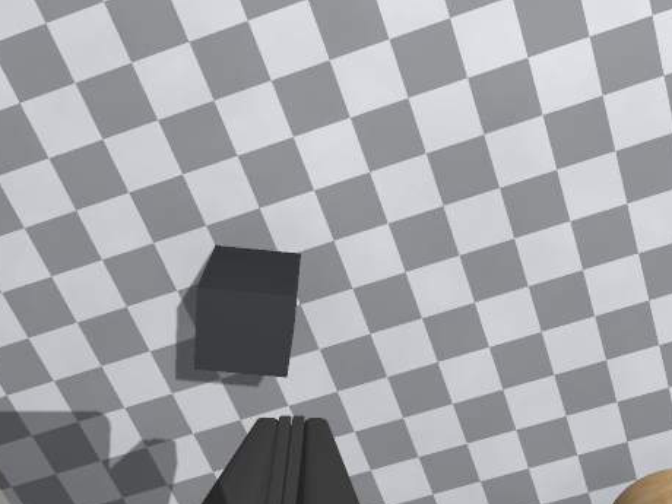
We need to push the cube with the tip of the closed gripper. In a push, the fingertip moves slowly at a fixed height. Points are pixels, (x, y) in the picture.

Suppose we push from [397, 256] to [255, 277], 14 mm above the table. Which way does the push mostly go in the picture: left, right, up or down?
left

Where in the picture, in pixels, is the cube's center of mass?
[249, 308]

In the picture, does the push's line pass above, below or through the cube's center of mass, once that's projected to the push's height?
Above it

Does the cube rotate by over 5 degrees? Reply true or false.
true
